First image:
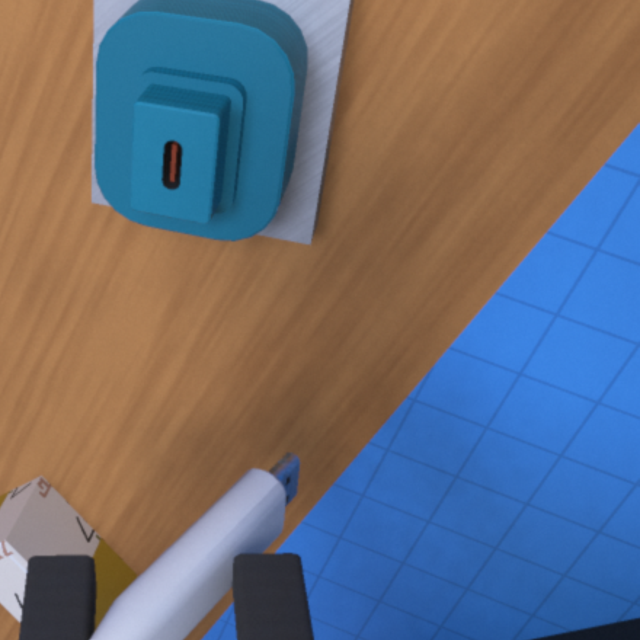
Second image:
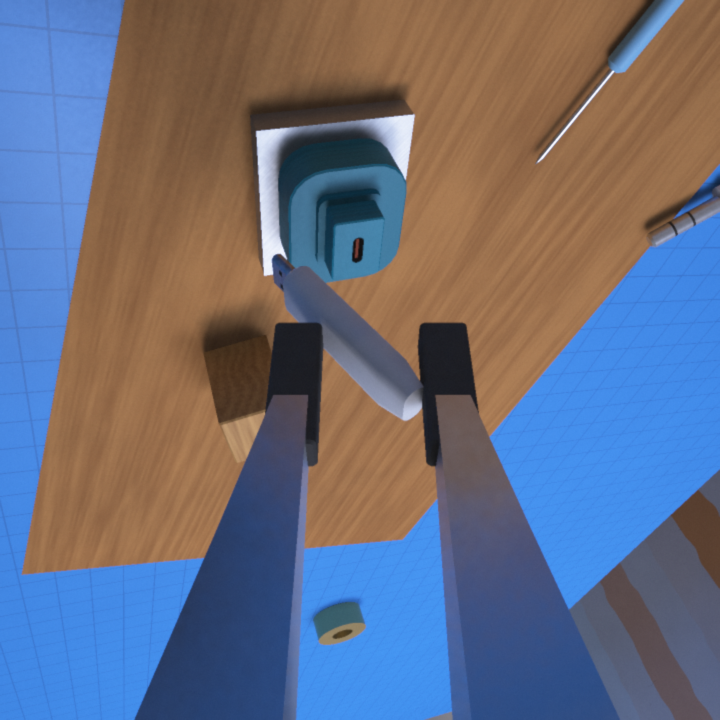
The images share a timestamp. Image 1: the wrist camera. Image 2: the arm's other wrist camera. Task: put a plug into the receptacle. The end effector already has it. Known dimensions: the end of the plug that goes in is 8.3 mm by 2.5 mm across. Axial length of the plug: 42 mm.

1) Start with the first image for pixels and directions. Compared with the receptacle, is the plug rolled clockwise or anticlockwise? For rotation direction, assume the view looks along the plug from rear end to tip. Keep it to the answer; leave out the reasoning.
anticlockwise
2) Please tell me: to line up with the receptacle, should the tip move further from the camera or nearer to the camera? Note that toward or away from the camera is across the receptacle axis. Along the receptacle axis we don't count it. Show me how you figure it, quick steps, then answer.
The first image: tip at [291, 473], receptacle at [172, 165]
The second image: tip at [277, 268], receptacle at [357, 250]
Let g be the gap along the axis, d the offset away from the first image's camera, and s the offset to the right in the first image
s ≈ 35.2 mm
In the first image it looks 28.0 mm out along the axis: 0.51 g + 0.84 d - 0.18 s = 28.0
In the second image it looks -3.7 mm out along the axis: 0.7 g - 0.58 d - 0.42 s = -3.7
Solving: g = 33.1 mm, d = 20.8 mm
Final answer: nearer
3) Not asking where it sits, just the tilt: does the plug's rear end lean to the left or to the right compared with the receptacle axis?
left
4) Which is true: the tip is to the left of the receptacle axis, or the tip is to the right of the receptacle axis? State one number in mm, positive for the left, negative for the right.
-35.2
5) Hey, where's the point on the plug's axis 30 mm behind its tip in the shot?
[166, 603]
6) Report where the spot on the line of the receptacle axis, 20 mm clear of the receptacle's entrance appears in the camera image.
[134, 224]
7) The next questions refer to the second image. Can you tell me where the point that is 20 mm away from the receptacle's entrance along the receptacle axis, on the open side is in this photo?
[380, 300]
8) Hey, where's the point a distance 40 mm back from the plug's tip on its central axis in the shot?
[405, 396]
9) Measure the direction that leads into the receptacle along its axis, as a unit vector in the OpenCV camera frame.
[-0.30, -0.73, 0.61]
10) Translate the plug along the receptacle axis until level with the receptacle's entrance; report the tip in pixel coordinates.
[245, 175]
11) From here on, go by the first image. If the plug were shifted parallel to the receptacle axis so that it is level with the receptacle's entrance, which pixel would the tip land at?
[327, 342]
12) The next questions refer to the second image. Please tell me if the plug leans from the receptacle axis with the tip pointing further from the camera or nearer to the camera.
nearer
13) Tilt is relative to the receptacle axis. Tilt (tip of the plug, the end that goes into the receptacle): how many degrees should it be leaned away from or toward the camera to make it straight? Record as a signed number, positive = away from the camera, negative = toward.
7°
